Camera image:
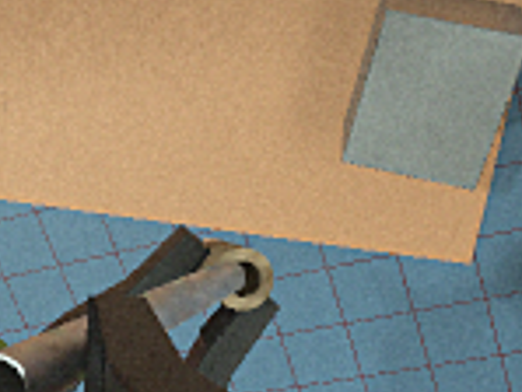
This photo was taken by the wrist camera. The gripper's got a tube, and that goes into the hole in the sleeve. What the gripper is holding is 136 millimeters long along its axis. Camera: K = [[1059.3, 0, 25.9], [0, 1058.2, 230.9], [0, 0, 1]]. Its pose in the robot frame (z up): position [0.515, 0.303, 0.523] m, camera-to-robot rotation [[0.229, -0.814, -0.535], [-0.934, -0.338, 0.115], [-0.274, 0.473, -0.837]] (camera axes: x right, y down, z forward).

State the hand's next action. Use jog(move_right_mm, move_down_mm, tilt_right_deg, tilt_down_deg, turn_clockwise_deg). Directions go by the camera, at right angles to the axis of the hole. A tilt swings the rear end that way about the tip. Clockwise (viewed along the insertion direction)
jog(3.5, 0.6, 22, 0, 0)
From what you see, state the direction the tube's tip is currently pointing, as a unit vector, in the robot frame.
[-0.38, -0.21, -0.90]
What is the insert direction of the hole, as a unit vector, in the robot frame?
[-0.49, 0.14, -0.86]
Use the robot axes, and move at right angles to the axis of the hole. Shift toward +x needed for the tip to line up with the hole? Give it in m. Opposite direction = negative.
0.0003
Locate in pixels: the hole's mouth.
x=242, y=278
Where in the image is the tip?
x=228, y=276
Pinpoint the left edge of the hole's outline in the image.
x=224, y=278
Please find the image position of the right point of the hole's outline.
x=261, y=278
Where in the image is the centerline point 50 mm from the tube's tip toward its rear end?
x=179, y=300
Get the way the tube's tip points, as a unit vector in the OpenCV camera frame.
[0.36, -0.05, 0.93]
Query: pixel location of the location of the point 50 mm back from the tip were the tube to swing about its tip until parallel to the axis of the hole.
x=285, y=303
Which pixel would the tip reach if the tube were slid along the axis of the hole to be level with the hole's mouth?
x=227, y=276
